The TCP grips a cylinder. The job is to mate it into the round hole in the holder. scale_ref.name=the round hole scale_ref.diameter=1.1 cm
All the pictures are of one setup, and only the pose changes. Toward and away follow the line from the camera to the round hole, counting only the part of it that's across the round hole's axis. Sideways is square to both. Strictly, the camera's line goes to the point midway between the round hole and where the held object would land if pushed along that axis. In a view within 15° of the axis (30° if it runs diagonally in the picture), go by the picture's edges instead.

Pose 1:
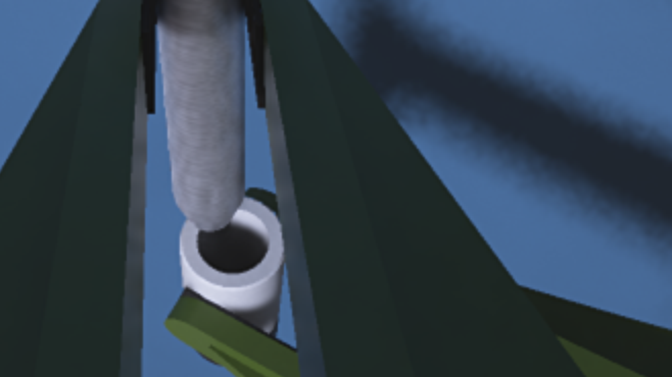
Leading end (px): (210, 211)
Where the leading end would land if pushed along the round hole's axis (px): (210, 215)

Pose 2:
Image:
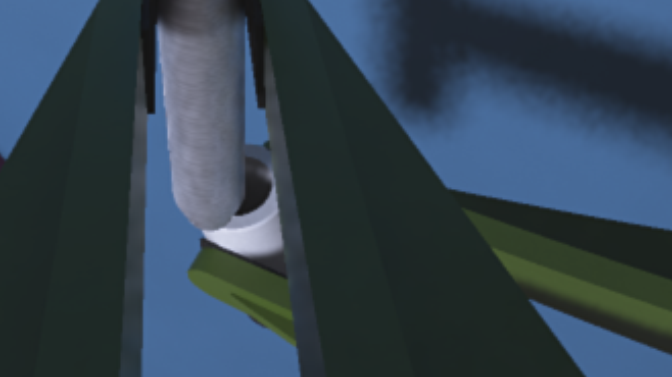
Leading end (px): (210, 211)
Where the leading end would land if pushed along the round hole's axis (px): (213, 217)

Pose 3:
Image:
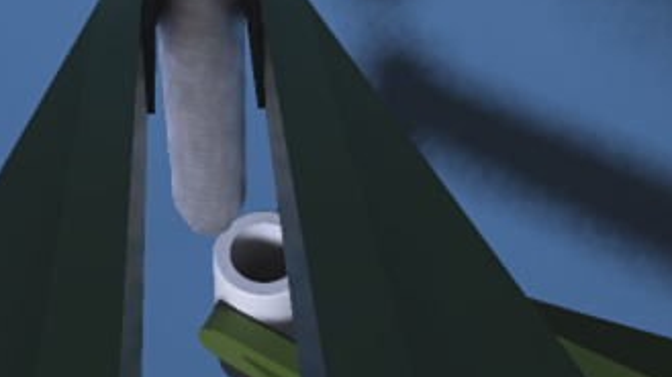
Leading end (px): (210, 216)
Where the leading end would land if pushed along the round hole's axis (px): (212, 249)

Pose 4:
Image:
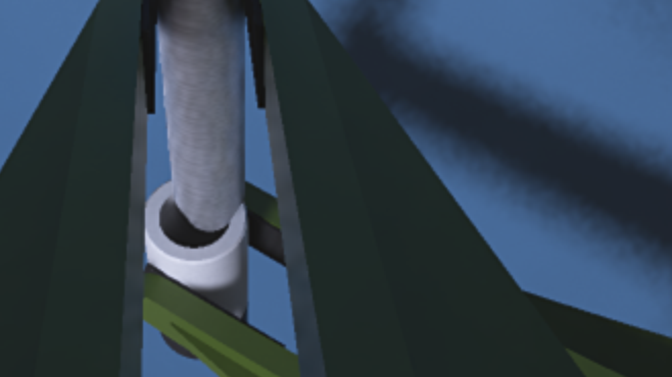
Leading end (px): (210, 211)
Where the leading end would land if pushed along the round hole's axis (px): (210, 216)

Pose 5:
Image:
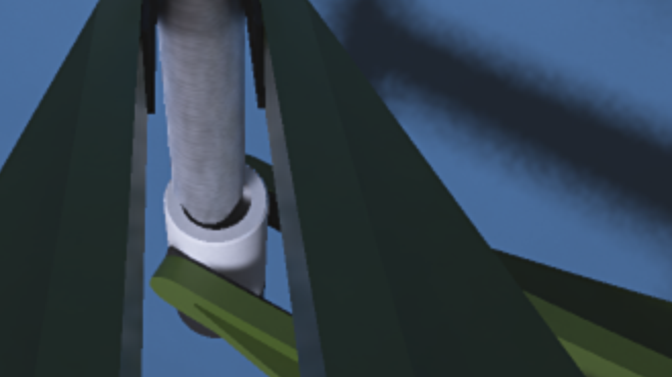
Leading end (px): (209, 203)
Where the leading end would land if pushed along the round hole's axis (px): (210, 209)

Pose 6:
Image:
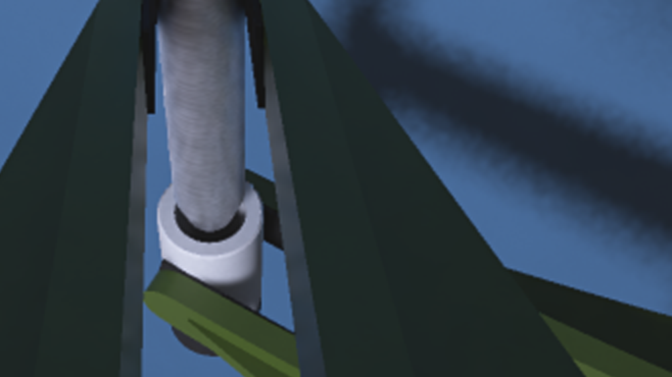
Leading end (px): (210, 211)
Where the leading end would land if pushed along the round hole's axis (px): (210, 211)

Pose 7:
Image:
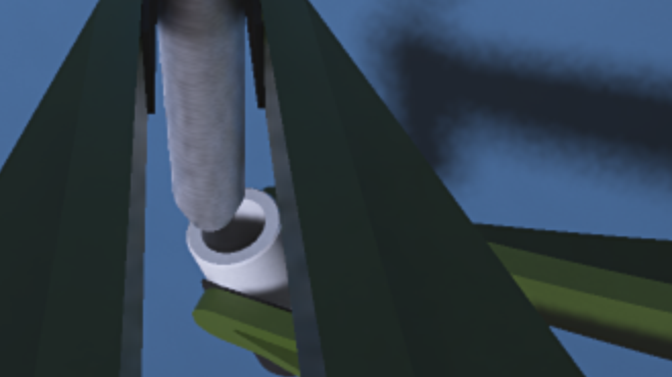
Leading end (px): (210, 211)
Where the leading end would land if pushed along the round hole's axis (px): (234, 254)

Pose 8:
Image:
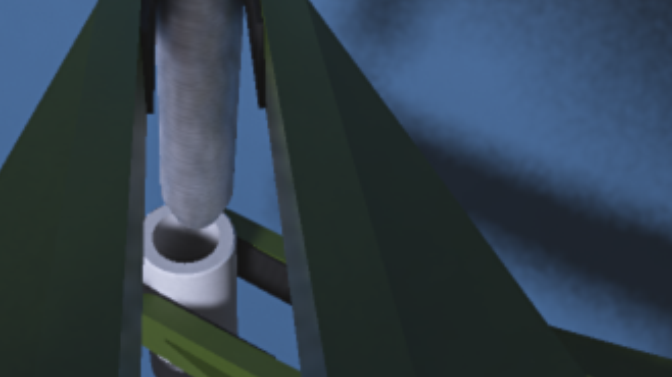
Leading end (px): (196, 209)
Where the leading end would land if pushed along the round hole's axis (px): (199, 257)
